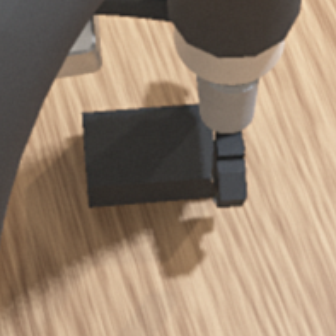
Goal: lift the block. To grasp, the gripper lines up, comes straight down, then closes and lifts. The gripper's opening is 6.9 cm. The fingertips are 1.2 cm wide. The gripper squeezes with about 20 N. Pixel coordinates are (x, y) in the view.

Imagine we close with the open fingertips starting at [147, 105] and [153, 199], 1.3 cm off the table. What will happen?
It's held firmly, and lifts cleanly.
